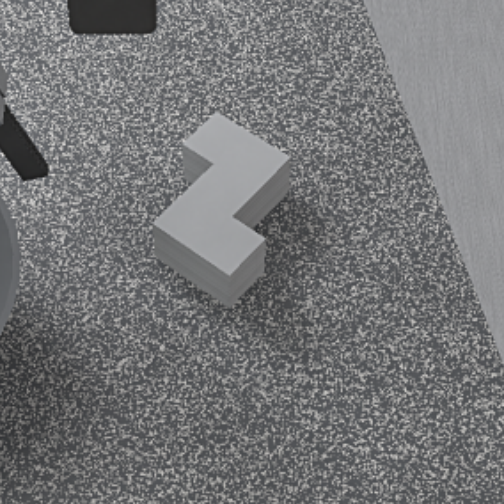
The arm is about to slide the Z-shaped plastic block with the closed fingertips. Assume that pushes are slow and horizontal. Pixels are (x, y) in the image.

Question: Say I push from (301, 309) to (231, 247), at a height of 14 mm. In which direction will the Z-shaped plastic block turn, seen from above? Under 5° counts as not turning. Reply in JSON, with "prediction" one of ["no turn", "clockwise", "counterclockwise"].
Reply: {"prediction": "clockwise"}
